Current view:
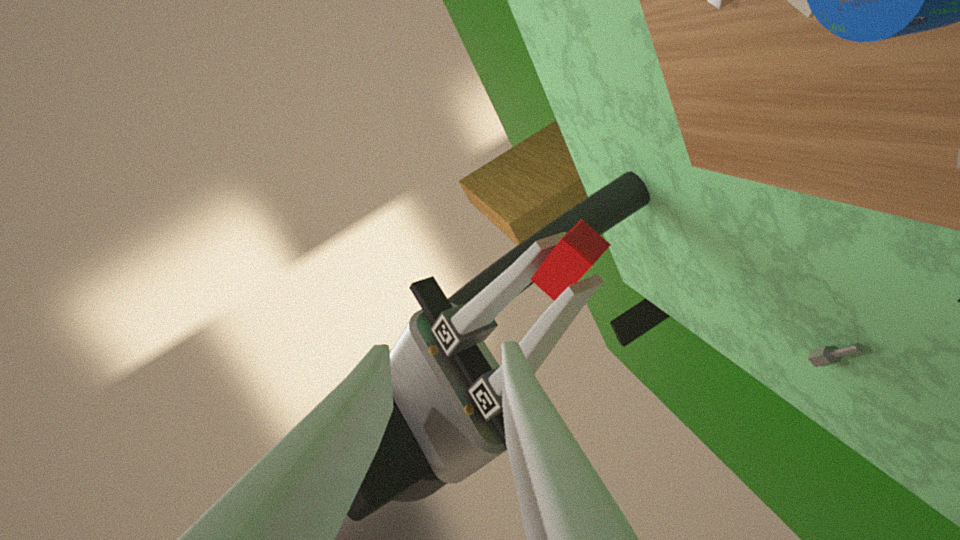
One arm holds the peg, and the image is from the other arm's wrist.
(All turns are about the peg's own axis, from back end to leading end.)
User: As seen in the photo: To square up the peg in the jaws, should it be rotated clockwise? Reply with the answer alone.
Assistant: yes
